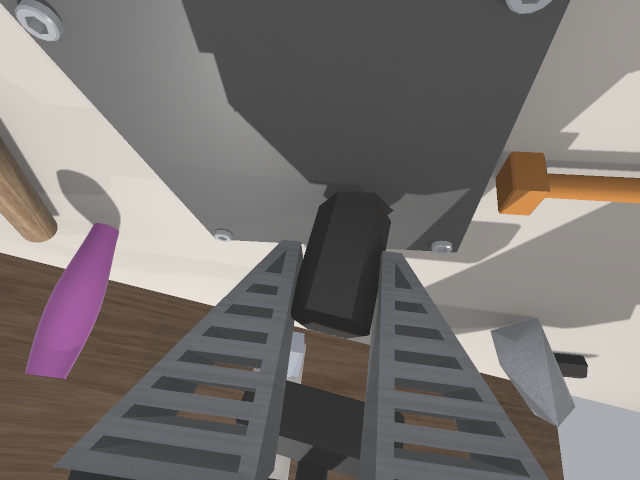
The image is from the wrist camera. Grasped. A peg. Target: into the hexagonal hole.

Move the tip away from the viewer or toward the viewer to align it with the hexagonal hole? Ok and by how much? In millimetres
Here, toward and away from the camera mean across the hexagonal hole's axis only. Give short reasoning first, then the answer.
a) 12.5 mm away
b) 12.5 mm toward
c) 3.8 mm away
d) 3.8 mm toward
Tip at (354, 213), hexagonal hole at (356, 209)
Gap along the axis ≈ 3.6 mm
Pushed straight in, it lands at (355, 201)
Its miss has a component of 7.2 px toward the viewer
Scale that way ≈ 1.89 px/mm
Offset = 7.2 / 1.89 = 3.8 mm
Answer: c
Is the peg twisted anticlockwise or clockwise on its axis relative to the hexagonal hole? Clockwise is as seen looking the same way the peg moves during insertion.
Clockwise
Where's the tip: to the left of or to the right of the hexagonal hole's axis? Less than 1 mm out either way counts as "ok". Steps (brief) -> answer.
Tip at (354, 213), hexagonal hole at (356, 209)
Gap along the axis ≈ 3.6 mm
Pushed straight in, it lands at (355, 201)
Its miss has a component of 1.7 px to the left
Scale that way ≈ 3.72 px/mm
Offset = 1.7 / 3.72 = 0.5 mm
Answer: ok
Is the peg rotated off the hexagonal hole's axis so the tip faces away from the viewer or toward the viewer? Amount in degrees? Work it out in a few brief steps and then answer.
If it were straight, the peg would be seen about 61° from end-on
It's seen about 58° from end-on
Its back end leans 61 - 58 = 3° toward the viewer, so its tip points away from the viewer
Answer: 3° away
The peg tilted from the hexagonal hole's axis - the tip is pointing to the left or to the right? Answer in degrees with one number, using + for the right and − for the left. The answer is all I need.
7
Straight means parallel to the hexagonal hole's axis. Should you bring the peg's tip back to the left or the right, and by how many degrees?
The left, 7°
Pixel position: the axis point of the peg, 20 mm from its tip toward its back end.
(337, 283)
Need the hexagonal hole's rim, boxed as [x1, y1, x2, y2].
[323, 191, 391, 224]
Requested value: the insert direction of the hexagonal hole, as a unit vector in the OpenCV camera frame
[0.13, -0.90, 0.42]
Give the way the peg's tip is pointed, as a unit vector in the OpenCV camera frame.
[0.25, -0.85, 0.46]
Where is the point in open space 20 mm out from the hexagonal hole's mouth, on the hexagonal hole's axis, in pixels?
(350, 277)
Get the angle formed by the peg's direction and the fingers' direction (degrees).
8
